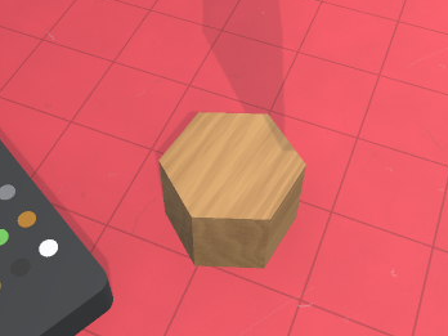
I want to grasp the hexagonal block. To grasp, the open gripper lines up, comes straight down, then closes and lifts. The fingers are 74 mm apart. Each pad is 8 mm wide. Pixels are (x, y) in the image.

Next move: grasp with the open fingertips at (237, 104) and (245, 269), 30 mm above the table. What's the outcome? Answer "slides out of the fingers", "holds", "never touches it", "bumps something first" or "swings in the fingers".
holds
